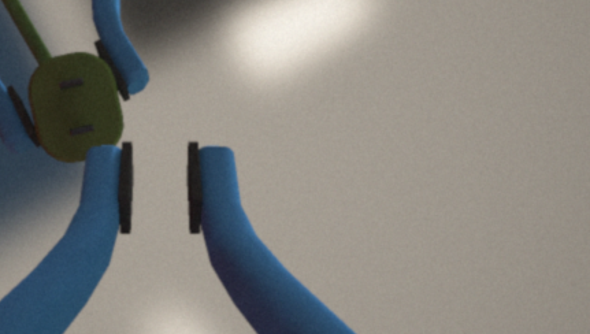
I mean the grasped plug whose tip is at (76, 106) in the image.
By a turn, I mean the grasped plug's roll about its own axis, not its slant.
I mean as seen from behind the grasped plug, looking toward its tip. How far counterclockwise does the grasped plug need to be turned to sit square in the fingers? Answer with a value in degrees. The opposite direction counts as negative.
-15
